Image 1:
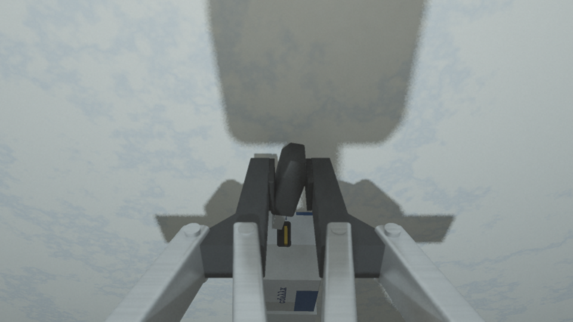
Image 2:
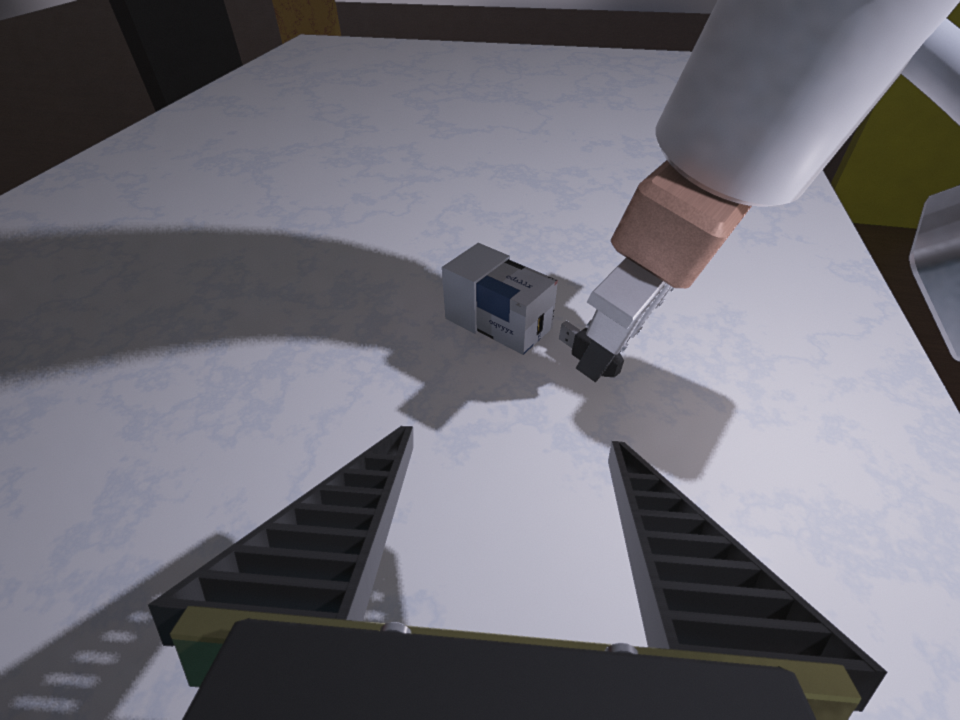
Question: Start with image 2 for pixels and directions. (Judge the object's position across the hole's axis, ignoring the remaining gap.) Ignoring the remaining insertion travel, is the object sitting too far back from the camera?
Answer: Yes.

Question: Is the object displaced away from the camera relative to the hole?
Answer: Yes

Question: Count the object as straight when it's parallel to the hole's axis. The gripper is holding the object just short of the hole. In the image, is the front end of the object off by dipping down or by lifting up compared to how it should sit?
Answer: up

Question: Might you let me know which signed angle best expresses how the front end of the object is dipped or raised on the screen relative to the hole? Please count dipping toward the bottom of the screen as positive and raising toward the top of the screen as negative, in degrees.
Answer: -9°

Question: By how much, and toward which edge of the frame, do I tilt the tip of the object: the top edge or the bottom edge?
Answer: 9° toward the bottom edge

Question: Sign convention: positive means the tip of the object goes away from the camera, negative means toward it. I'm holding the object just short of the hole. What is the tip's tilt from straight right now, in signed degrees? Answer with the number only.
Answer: 5

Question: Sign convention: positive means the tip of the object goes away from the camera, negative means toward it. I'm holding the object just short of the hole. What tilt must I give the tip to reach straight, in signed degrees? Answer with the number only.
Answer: -5

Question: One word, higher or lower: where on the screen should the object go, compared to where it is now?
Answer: lower
